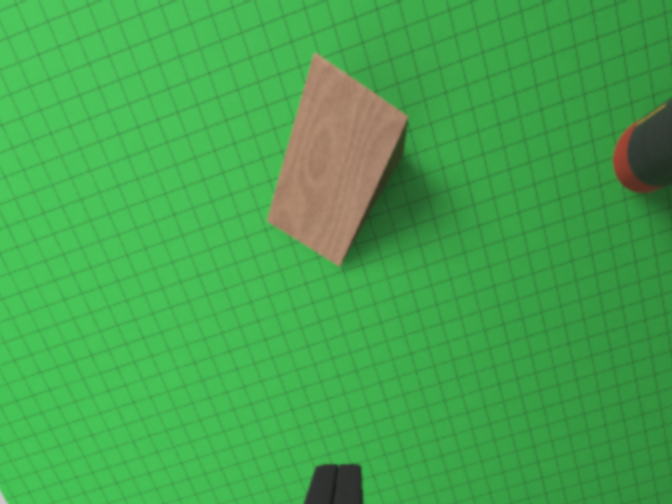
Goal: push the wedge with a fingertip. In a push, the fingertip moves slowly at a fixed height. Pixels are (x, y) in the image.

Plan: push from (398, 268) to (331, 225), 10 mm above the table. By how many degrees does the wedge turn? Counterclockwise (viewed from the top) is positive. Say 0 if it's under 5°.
-22

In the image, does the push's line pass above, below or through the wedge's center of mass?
Below it

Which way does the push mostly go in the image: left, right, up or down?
left
